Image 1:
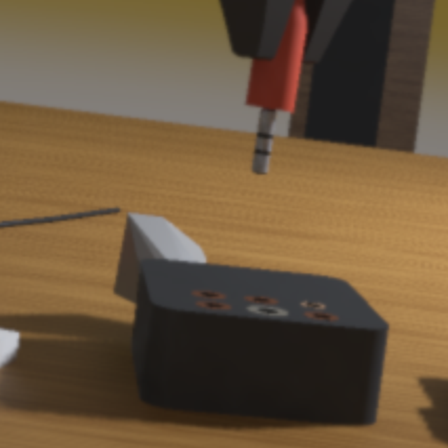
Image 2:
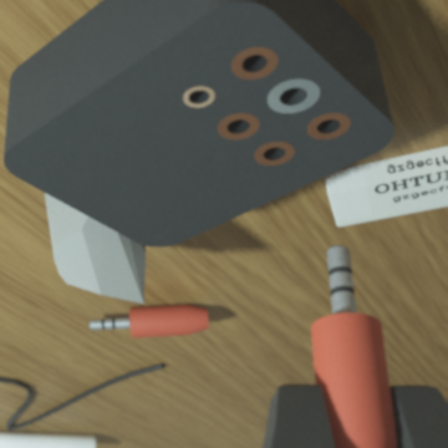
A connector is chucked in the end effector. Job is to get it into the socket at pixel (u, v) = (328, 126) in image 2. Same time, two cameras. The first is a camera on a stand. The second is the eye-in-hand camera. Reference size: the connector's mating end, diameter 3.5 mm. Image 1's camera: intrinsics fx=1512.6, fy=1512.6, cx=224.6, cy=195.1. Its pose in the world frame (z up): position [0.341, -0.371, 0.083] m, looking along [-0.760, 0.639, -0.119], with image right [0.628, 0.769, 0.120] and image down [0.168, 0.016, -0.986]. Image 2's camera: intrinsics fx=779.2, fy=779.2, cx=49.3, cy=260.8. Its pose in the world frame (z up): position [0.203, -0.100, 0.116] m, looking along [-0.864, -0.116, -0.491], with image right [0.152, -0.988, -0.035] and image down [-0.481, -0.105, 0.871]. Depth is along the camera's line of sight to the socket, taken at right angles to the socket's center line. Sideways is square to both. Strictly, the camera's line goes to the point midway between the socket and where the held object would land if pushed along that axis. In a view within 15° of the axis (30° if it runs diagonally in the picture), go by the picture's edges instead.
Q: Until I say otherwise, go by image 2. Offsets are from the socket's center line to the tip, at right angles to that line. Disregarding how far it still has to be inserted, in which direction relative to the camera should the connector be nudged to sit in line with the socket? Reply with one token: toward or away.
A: away

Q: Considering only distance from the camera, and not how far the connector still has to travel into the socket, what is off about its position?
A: It is too close to the camera

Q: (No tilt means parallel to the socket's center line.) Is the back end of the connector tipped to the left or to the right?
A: left

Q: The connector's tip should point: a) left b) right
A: a

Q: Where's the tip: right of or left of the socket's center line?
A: Left

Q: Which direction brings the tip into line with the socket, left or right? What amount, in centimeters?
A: Right, 0.2 cm

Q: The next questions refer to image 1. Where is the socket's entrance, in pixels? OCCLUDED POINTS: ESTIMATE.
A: (213, 305)

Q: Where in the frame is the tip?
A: (258, 174)

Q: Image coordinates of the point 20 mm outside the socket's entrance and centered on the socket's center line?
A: (224, 213)

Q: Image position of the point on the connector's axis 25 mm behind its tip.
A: (277, 56)

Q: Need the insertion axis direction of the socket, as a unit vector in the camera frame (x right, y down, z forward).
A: [-0.12, 0.99, 0.12]

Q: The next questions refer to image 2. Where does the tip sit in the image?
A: (338, 248)

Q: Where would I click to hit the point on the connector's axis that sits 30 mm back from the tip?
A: (356, 428)

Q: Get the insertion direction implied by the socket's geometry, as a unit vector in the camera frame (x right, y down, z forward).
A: [0.03, -0.87, 0.49]

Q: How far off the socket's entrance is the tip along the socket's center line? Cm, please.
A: 2.9 cm

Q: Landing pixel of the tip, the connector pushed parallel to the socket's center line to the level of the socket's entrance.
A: (314, 109)

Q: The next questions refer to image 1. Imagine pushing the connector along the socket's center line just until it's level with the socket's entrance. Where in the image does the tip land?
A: (242, 309)
